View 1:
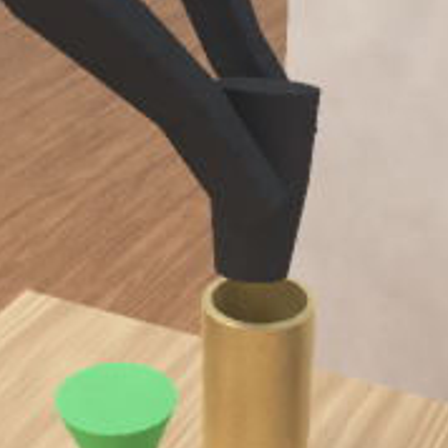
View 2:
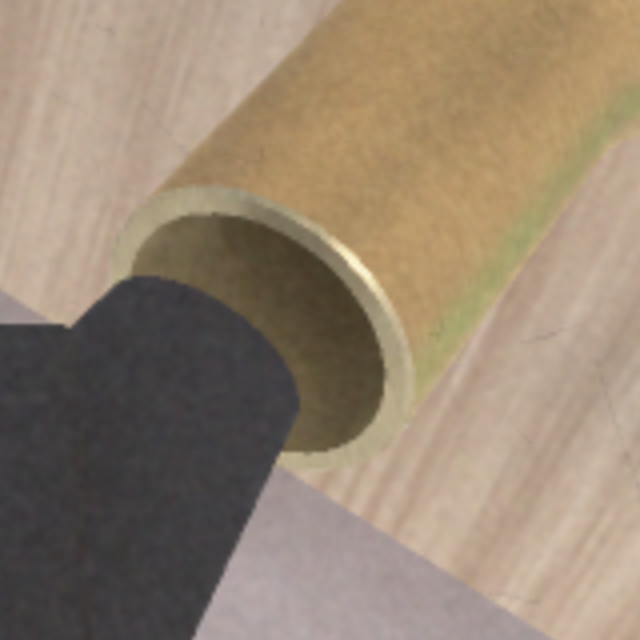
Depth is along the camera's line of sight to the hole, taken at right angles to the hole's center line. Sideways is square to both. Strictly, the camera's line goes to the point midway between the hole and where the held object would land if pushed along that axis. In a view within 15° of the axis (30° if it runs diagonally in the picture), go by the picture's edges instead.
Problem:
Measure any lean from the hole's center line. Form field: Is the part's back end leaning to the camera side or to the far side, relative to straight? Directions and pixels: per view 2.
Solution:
The back end leans 11° to the far side.

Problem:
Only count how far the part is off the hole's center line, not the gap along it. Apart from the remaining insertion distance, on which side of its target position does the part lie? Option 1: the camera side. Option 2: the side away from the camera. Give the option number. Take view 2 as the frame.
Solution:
1
